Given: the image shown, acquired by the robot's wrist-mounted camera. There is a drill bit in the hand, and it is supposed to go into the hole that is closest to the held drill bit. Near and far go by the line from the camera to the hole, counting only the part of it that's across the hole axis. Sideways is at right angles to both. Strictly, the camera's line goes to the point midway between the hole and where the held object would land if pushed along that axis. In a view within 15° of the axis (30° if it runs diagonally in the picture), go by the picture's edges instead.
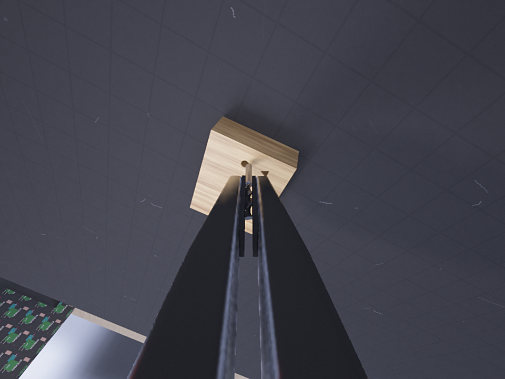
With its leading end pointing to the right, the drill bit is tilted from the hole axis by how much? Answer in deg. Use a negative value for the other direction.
-9
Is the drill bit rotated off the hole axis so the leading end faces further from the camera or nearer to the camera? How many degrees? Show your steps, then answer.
Leading end at (248, 166)
50 mm back along its center line: (248, 214)
If it were straight, that would be at (224, 223)
The difference has a component of 15.6 px nearer to the camera
At about 1.49 px/mm, that's 15.6 / 1.49 = 10.5 mm
Its tail end leans asin(10.5 / 50) = 12° that way, so its leading end points further from the camera
So: further, 12 deg
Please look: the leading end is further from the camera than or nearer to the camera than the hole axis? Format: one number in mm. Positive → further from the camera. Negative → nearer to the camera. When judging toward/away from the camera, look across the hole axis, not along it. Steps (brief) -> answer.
Leading end at (248, 166), hole at (244, 164)
Gap along the axis ≈ 2.3 mm
Pushed straight in, it lands at (249, 164)
Its miss has a component of 1.6 px nearer to the camera
Scale that way ≈ 1.29 px/mm
Offset = 1.6 / 1.29 = 1.2 mm
So: -1.2
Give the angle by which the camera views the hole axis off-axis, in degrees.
35 deg
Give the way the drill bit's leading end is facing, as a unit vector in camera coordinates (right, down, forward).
[-0.01, -0.51, 0.86]
